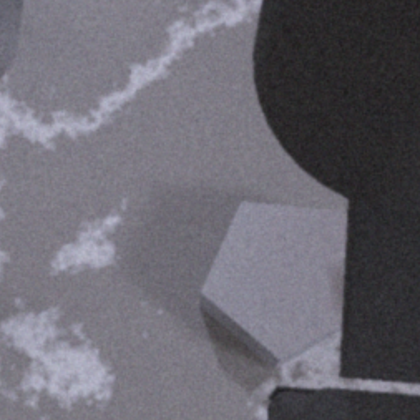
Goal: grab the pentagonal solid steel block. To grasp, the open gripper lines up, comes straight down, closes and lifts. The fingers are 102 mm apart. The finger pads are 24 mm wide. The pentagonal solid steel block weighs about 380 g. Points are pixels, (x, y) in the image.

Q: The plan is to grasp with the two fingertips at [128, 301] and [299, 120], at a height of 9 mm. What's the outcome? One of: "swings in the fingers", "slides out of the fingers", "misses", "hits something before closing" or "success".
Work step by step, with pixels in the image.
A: Way in: clear.
The fingers overlap it by 9 mm from their tips.
They meet a corner or a slope.
That's too steep for friction to hold.
Answer: slides out of the fingers
